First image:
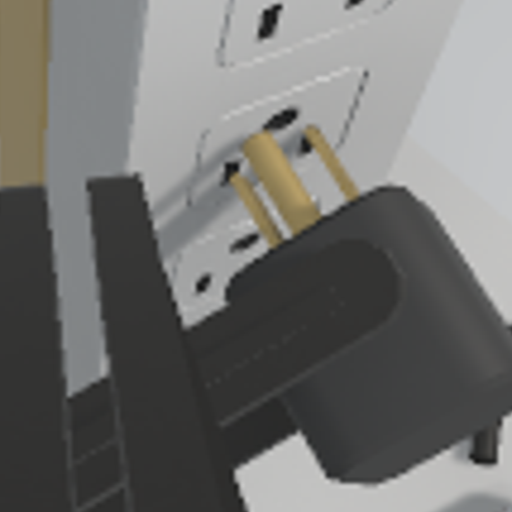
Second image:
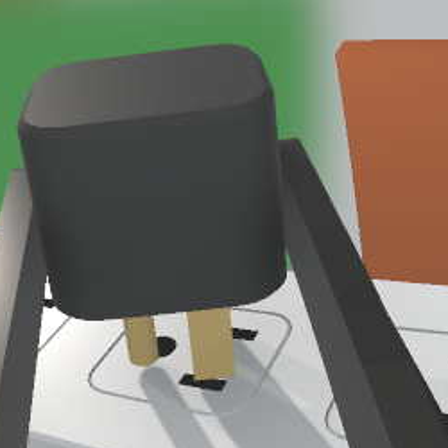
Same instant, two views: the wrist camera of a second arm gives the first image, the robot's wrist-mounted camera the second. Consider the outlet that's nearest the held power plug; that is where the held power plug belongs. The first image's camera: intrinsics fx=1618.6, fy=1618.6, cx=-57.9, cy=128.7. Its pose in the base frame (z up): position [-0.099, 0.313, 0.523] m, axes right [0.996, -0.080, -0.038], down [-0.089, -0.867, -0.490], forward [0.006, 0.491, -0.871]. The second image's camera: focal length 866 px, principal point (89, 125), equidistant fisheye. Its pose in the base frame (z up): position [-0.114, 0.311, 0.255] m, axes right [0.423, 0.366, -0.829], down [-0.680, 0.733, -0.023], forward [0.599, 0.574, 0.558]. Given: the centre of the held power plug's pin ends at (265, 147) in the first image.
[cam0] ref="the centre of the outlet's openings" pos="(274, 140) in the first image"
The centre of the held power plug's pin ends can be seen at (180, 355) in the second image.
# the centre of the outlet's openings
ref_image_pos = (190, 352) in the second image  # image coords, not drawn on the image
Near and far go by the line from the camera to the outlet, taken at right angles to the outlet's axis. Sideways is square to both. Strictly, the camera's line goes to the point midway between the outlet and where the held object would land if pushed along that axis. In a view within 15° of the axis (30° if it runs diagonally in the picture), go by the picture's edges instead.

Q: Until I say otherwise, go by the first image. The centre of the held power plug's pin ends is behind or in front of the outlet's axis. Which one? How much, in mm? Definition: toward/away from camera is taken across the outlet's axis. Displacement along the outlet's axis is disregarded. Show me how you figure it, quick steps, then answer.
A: The first image: leading end at (265, 147), outlet at (274, 140)
The second image: leading end at (180, 355), outlet at (190, 352)
Let g be the gap along the axis, d the offset away from the first image's camera, and s the offset to the right in the first image
s ≈ -1.6 mm
In the first image it looks 0.2 mm out along the axis: 0.93 g + 0.38 d = 0.2
In the second image it looks -1.7 mm across the axis (right is positive): 0.98 d + 0.21 s = -1.7
Solving: g = 0.8 mm, d = -1.4 mm
=> 1.4 mm in front

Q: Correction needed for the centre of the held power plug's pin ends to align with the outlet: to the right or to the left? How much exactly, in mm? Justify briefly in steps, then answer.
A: Leading end at (265, 147), outlet at (274, 140)
Gap along the axis ≈ 0.7 mm
Pushed straight in, it lands at (263, 143)
Its miss has a component of 11.4 px to the left
Scale that way ≈ 7.05 px/mm
Offset = 11.4 / 7.05 = 1.6 mm
=> 1.6 mm right

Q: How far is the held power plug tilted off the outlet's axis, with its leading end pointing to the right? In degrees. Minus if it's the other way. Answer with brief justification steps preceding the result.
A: Leading end at (265, 147)
30 mm back along its center line: (376, 327)
If it were straight, that would be at (369, 326)
The difference has a component of 5.3 px to the right
At about 7.5 px/mm, that's 5.3 / 7.5 = 0.7 mm
Its rear end leans asin(0.7 / 30) = 1° that way, so its leading end points to the left
=> -1

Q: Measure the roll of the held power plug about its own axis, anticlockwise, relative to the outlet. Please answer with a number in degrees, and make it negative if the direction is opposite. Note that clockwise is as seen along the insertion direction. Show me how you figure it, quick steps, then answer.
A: Across its leading end, its midline runs from (224, 174) to (307, 120)
Matched to the outlet, that would run from (222, 166) to (308, 128)
So it's rolled about 28° anticlockwise
=> 28

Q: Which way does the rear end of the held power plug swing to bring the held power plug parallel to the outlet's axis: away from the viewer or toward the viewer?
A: toward
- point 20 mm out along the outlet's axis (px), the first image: (342, 257)
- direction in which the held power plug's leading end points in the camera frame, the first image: [-0.42, -0.81, 0.41]
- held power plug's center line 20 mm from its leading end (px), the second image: (166, 249)
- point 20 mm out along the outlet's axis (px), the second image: (168, 249)
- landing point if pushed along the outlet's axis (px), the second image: (181, 359)
